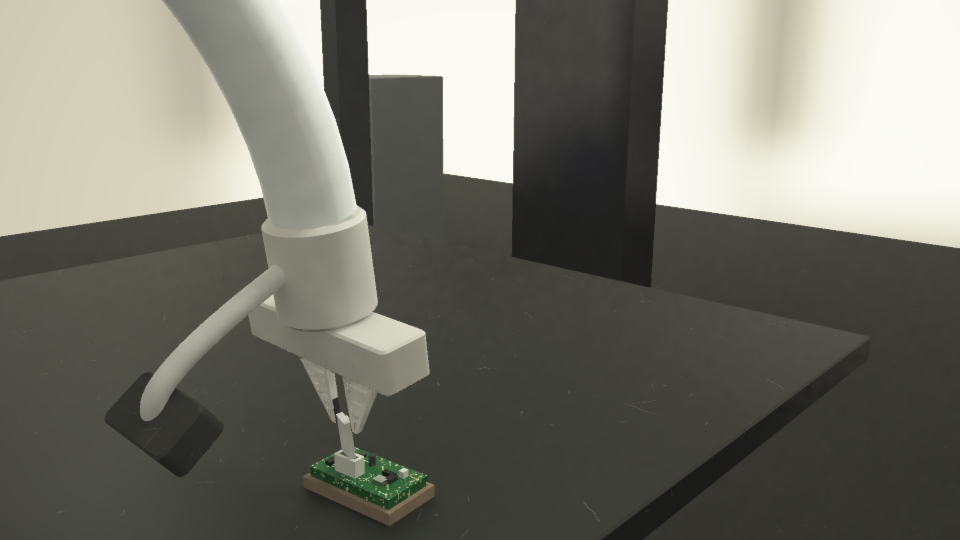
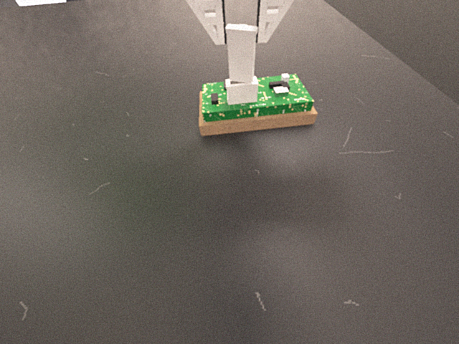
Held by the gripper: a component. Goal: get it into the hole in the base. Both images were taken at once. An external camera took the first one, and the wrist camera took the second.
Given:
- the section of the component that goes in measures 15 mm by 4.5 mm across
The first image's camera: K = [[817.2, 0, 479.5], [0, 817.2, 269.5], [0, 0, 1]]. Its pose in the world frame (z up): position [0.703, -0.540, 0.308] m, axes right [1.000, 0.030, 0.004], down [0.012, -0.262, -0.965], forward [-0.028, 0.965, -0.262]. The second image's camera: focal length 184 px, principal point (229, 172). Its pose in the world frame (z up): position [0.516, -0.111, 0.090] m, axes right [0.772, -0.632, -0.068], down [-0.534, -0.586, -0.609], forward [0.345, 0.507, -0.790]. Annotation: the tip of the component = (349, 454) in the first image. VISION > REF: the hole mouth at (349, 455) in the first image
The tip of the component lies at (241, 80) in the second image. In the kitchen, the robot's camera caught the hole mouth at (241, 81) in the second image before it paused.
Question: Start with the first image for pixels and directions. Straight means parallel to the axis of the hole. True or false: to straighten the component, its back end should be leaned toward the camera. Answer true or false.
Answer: false
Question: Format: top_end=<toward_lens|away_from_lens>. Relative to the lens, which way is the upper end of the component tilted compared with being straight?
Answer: top_end=toward_lens
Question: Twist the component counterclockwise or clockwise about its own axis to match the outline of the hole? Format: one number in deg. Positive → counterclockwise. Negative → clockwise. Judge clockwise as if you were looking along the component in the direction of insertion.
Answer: 23
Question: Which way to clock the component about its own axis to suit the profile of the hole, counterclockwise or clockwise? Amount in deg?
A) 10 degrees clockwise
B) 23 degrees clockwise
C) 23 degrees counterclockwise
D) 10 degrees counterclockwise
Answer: C
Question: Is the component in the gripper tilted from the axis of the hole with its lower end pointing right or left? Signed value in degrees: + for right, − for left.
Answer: 6
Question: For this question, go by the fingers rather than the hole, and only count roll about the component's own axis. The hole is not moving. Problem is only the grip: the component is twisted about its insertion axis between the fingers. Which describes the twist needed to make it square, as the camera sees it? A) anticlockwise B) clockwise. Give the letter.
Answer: A
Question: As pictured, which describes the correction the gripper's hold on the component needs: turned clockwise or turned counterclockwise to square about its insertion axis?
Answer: It needs to be turned counterclockwise.
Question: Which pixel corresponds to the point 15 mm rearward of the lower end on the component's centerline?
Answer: (346, 436)
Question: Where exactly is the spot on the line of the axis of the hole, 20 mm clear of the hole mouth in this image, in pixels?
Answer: (347, 429)
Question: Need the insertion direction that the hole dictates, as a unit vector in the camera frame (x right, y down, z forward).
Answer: [0.00, 0.96, 0.26]
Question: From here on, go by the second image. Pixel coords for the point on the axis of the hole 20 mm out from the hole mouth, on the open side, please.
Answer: (241, 46)
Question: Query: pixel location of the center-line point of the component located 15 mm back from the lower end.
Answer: (241, 56)
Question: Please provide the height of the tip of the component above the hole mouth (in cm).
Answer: 0.1
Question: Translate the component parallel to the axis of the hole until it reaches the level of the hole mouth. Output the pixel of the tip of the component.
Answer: (241, 81)
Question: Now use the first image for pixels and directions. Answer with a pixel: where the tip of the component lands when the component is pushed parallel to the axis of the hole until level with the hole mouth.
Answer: (349, 455)
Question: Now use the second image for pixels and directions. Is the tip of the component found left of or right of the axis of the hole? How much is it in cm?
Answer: 0.0 cm
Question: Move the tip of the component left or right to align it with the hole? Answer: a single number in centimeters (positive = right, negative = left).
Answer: 0.0
